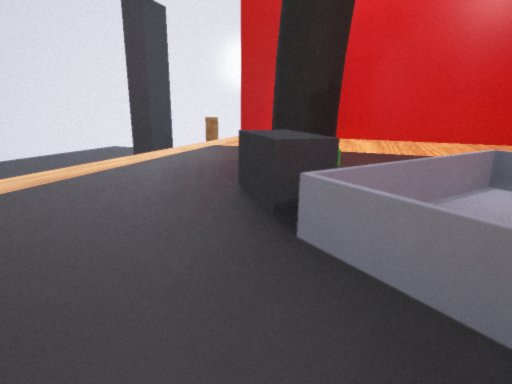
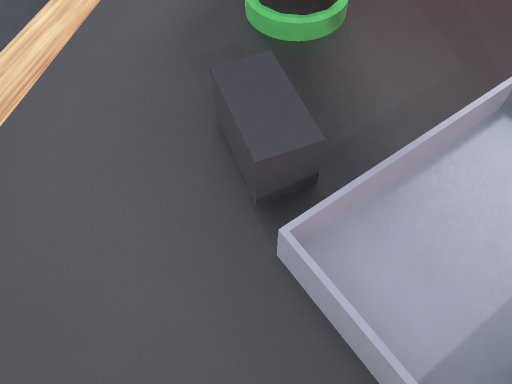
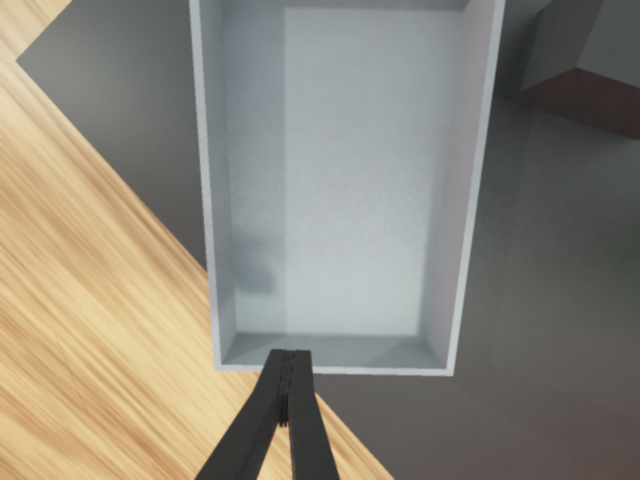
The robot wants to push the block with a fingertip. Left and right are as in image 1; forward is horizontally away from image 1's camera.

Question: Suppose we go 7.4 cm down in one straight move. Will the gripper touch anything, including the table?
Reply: Yes.
